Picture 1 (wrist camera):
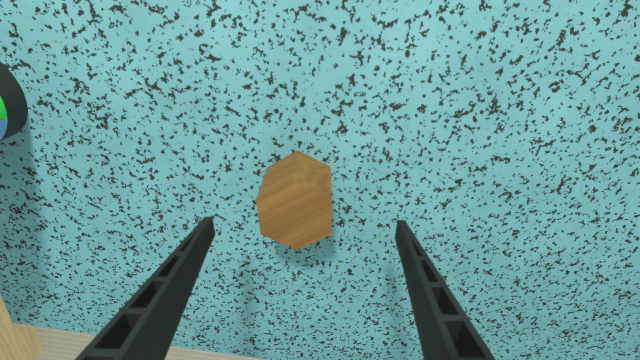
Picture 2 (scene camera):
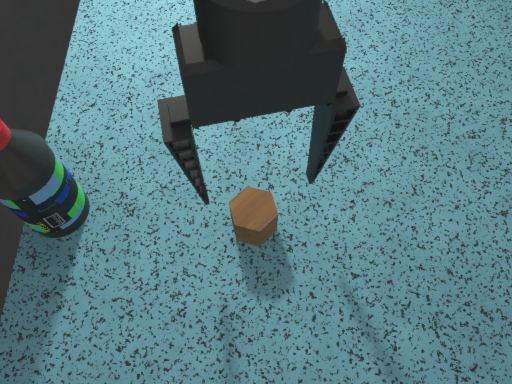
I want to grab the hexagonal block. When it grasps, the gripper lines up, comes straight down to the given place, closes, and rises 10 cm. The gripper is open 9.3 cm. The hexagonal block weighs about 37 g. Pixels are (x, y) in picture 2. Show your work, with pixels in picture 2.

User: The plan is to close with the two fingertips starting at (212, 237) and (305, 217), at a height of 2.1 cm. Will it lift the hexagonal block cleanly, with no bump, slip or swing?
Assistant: Way in: clear.
The fingers overlap it by 1.9 cm from their tips.
Width at the pads: 4.2 cm
Once gripped, the pads press on it head-on.
Weight: about 37 g
Center of mass: (253, 216), 1.3 cm horizontally from the middle of where it's gripped
The pads can hold that.
Answer: Yes.
